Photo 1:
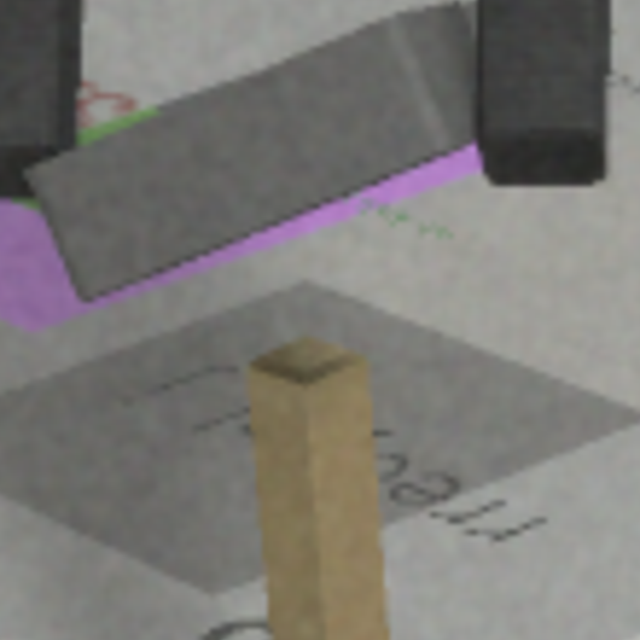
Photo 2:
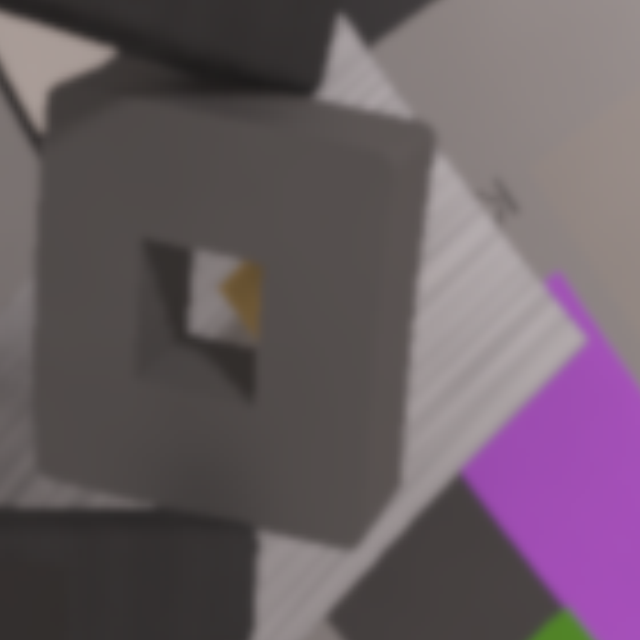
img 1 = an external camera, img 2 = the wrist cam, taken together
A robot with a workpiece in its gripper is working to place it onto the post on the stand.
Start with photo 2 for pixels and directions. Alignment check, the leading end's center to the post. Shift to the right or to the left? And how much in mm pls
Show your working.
Leading end at (249,279), post at (265,290)
Gap along the axis ≈ 10.6 mm
Pushed straight on, it lands at (256,282)
Its miss has a component of 8.5 px to the left
Scale that way ≈ 11.13 px/mm
Offset = 8.5 / 11.13 = 0.8 mm
So: 0.8 mm right
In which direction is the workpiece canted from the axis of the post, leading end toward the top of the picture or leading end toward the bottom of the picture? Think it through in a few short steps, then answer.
Leading end at (249,279)
10 mm back along its center line: (198,321)
If it were straight, that would be at (241,276)
The difference has a component of 43.0 px toward the bottom of the picture
At about 14.59 px/mm, that's 43.0 / 14.59 = 2.9 mm
Its rear end leans asin(2.9 / 10) = 17° that way, so its leading end points toward the top of the picture
So: up
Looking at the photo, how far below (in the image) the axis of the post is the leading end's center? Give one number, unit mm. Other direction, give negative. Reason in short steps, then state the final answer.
Leading end at (249,279), post at (265,290)
Gap along the axis ≈ 10.6 mm
Pushed straight on, it lands at (256,282)
Its miss has a component of 7.5 px toward the top of the picture
Scale that way ≈ 12.55 px/mm
Offset = 7.5 / 12.55 = 0.6 mm
So: -0.6
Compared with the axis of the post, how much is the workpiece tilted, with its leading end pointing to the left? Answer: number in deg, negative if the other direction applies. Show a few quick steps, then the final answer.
Leading end at (249,279)
10 mm back along its center line: (198,321)
If it were straight, that would be at (241,276)
The difference has a component of 44.8 px to the left
At about 12.81 px/mm, that's 44.8 / 12.81 = 3.5 mm
Its rear end leans asin(3.5 / 10) = 20° that way, so its leading end points to the right
So: -20
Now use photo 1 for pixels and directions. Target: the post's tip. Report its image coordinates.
(306,353)
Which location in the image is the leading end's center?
(302,214)
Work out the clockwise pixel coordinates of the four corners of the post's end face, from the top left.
(258,356), (307,335), (353,350), (304,371)
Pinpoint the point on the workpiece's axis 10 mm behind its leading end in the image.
(250,87)
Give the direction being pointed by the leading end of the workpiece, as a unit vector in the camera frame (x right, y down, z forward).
[0.38, 0.92, 0.12]
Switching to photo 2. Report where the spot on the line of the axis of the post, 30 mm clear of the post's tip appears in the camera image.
(243,281)
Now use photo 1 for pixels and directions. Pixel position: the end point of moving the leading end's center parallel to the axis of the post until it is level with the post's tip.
(313,348)
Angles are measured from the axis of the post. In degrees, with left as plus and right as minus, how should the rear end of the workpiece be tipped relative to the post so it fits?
-18°
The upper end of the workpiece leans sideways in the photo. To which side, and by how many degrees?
Left, 18°
